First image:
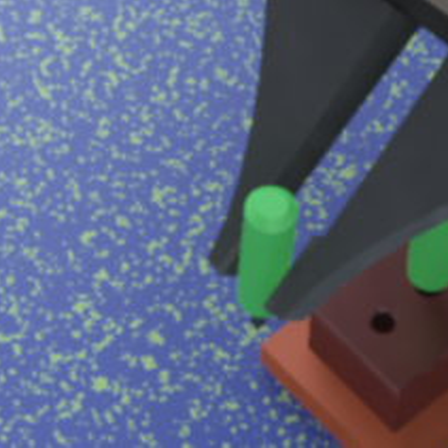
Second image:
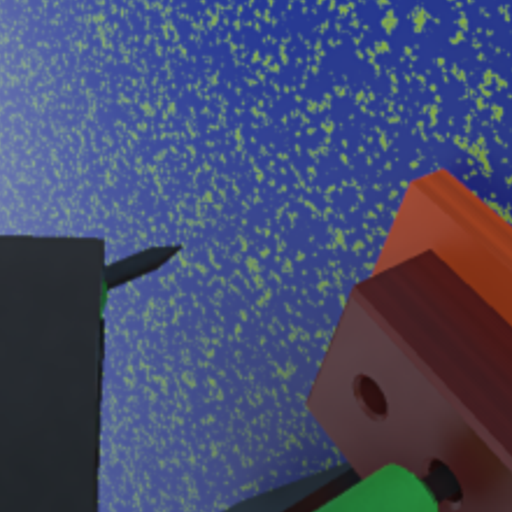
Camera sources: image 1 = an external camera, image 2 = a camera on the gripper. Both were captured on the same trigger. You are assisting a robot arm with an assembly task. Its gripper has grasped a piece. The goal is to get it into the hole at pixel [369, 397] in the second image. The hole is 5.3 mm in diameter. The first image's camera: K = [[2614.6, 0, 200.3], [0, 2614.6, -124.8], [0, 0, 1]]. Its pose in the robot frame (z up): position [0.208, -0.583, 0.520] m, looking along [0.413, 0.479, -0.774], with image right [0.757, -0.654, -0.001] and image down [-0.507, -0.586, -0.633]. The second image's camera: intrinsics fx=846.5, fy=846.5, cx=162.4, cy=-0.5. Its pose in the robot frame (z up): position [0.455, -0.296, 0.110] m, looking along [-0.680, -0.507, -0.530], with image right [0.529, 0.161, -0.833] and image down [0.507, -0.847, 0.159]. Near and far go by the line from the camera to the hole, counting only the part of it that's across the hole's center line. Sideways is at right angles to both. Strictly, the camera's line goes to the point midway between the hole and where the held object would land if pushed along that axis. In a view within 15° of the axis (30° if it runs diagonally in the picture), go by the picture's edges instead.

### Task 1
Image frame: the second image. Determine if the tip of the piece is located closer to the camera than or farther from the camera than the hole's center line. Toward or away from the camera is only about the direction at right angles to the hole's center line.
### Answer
Farther
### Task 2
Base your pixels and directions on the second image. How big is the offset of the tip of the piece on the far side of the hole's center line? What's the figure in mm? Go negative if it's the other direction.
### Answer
+4
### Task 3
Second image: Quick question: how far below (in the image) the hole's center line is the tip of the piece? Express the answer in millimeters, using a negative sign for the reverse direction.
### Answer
-29
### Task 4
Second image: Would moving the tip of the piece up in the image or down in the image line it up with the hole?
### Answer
Down
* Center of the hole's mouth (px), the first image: (383, 321)
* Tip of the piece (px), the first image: (257, 330)
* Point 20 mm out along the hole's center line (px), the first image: (388, 272)
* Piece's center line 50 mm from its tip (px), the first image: (271, 212)
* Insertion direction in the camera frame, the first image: [0.00, 0.63, 0.77]
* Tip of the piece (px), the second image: (182, 246)
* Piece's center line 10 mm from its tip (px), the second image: (122, 271)
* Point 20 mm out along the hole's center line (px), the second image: (259, 461)
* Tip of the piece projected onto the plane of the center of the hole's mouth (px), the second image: (264, 215)
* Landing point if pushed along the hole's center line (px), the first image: (255, 367)
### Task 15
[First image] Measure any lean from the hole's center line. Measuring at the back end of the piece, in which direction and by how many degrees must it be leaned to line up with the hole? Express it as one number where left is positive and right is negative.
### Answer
+2°
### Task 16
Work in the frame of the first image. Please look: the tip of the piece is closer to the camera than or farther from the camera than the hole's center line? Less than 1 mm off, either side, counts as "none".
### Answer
Closer
